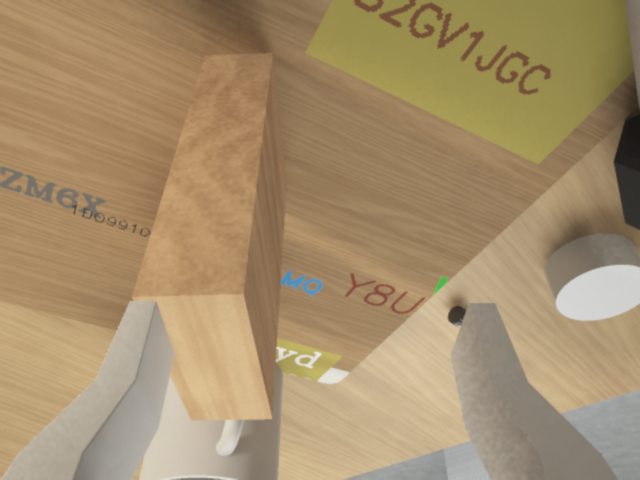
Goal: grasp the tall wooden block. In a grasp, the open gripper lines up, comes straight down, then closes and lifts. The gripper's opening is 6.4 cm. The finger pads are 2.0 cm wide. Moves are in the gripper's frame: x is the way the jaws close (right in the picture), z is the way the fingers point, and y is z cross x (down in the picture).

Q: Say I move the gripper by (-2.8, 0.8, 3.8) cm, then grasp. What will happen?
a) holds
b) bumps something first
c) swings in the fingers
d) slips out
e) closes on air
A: a

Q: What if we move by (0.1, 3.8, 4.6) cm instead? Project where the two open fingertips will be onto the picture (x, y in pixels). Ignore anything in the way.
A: (220, 276) and (414, 277)

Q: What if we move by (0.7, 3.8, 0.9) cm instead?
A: (223, 379) and (450, 380)

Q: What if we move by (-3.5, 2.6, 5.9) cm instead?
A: (111, 224) and (305, 225)

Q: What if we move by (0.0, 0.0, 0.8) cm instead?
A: (173, 299) and (452, 301)
